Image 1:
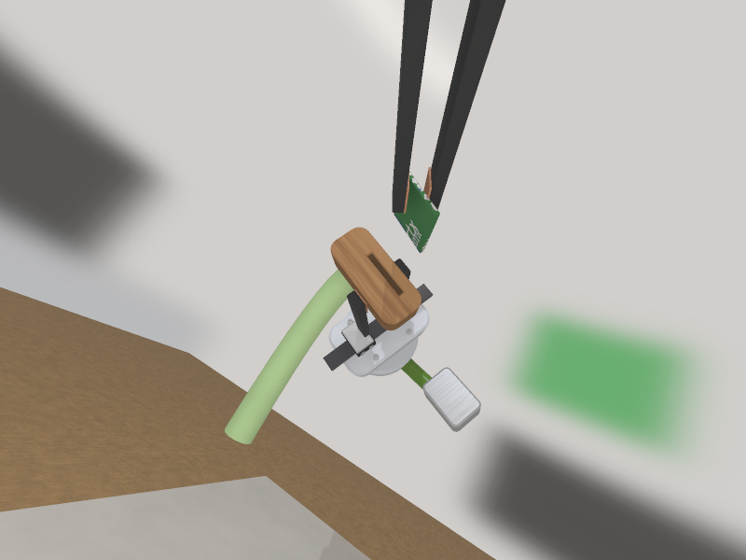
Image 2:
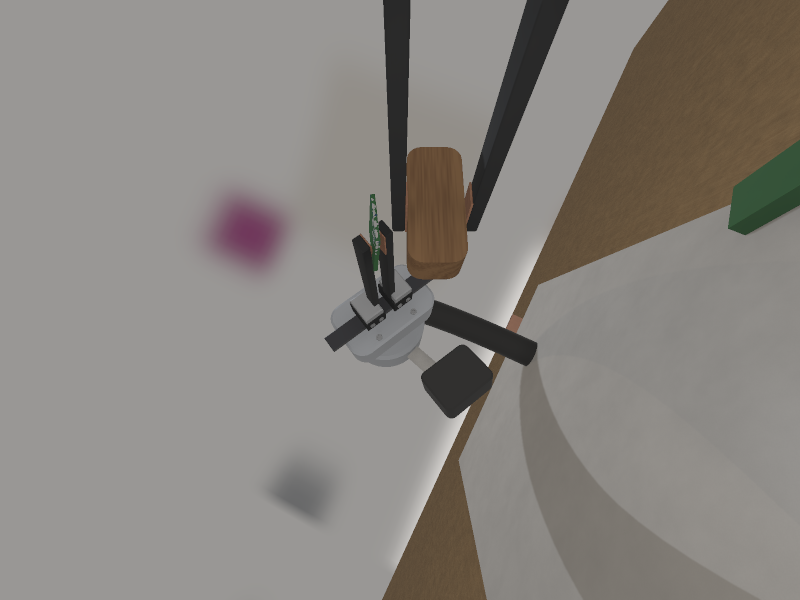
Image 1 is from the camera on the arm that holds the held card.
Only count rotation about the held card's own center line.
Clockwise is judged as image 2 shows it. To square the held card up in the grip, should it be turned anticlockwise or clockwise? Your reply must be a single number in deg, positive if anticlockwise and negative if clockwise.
31
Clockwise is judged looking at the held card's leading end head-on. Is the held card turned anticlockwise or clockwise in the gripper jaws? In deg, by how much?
31° clockwise
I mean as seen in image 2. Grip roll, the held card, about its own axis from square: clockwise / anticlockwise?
clockwise
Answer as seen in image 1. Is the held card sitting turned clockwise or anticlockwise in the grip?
anticlockwise
